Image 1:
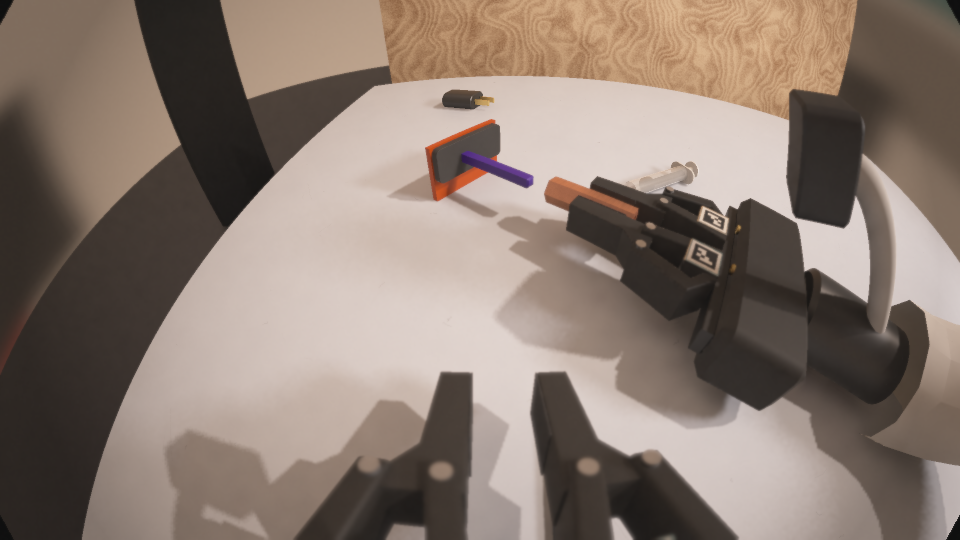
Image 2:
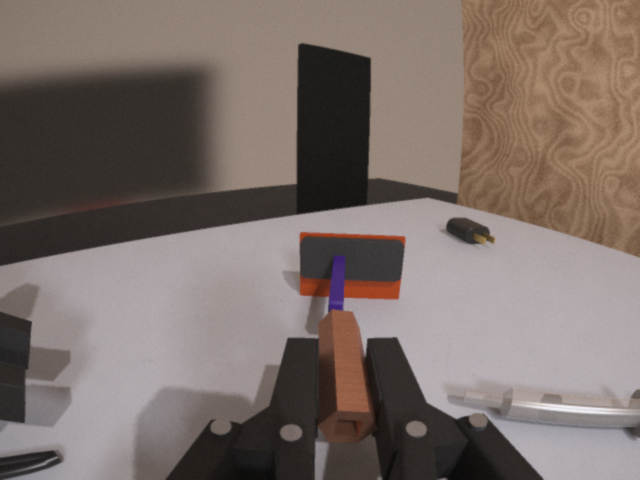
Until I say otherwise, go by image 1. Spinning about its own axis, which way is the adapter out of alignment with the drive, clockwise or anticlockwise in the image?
It's out clockwise.
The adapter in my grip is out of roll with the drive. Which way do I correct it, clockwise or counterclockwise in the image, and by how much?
Counterclockwise, by 7°.
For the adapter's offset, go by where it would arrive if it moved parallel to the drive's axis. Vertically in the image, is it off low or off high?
High
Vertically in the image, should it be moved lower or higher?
Lower
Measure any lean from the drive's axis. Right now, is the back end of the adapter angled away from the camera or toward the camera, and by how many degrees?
Away from the camera, 4 degrees
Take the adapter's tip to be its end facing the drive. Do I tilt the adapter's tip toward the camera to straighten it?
No.
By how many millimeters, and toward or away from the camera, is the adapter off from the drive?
1 mm away from the camera.
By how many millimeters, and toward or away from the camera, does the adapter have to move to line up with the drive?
1 mm toward the camera.
